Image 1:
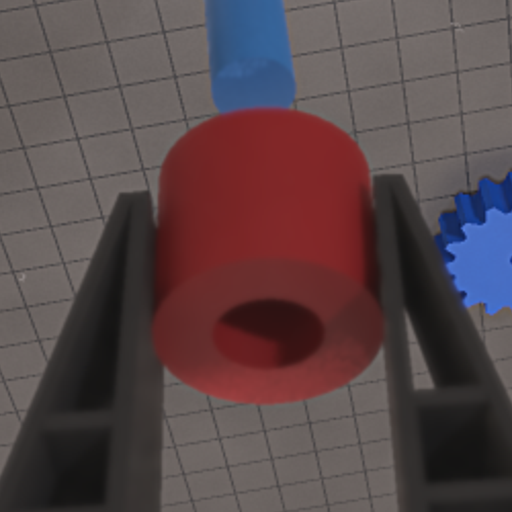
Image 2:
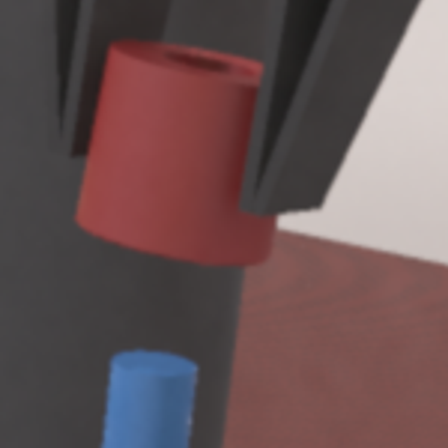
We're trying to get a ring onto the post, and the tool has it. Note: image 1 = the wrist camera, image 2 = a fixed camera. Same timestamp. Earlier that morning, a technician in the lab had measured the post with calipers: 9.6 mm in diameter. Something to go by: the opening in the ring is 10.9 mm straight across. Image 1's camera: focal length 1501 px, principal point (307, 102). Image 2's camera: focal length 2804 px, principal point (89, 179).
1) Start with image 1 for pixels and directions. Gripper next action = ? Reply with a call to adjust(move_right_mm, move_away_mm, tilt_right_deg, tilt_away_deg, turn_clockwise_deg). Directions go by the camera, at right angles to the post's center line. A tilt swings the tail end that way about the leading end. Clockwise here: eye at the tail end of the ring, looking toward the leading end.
adjust(0.0, -1.1, 4, -4, 0)
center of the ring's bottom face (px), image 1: (264, 182)
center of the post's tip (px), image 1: (254, 90)
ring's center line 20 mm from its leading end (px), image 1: (268, 332)
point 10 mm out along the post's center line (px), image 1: (260, 147)
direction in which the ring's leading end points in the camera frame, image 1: [-0.04, -0.68, 0.73]
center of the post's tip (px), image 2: (154, 363)
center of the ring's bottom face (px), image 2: (172, 239)
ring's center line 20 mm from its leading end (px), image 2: (208, 67)
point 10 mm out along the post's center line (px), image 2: (163, 278)
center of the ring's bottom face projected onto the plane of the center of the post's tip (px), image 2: (159, 361)
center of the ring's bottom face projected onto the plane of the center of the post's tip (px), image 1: (254, 98)
